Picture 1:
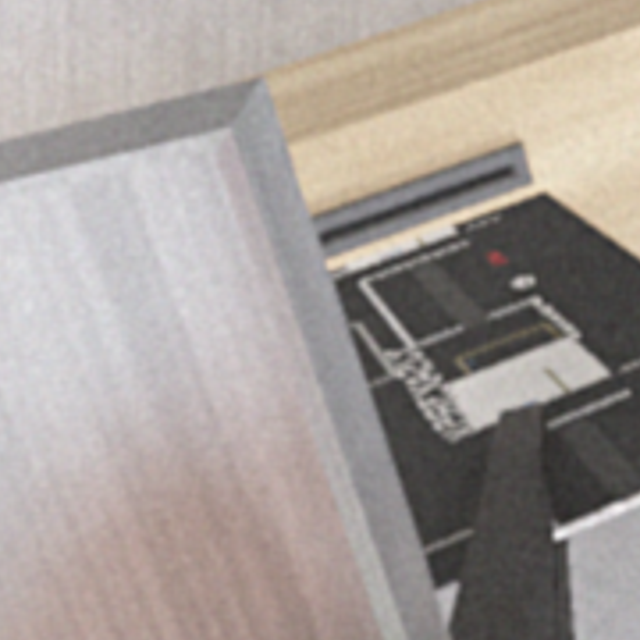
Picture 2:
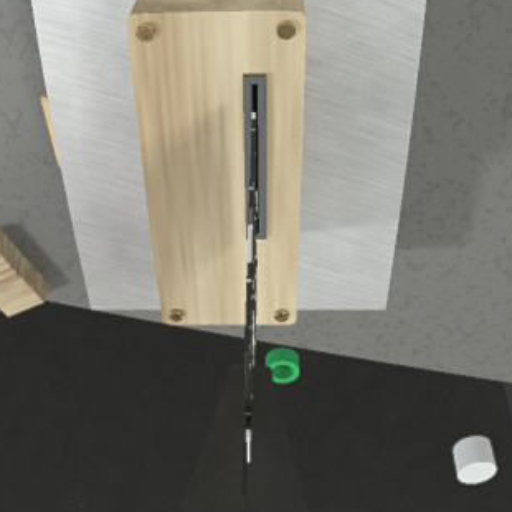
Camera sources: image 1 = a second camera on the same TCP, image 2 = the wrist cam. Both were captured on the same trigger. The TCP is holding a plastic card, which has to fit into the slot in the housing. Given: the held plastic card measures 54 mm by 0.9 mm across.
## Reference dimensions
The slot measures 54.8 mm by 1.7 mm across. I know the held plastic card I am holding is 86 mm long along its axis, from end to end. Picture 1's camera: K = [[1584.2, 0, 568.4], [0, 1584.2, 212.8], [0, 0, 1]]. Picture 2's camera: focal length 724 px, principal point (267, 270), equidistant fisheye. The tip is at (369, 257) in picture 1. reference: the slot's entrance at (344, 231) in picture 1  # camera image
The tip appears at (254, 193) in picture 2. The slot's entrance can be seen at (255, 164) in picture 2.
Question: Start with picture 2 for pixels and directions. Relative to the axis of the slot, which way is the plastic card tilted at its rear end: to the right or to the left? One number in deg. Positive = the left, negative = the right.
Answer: 0.0
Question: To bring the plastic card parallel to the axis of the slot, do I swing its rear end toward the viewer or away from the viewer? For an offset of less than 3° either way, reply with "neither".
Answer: neither
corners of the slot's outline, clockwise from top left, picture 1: (166, 289), (509, 165), (512, 176), (170, 300)
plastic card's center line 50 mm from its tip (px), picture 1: (475, 382)
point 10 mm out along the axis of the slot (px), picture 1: (359, 249)
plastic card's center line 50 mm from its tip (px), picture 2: (252, 315)
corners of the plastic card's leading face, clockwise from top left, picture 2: (252, 116), (255, 116), (257, 259), (254, 259)
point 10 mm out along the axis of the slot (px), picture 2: (255, 183)
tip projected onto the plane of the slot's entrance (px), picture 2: (255, 165)
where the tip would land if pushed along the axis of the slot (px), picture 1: (347, 230)
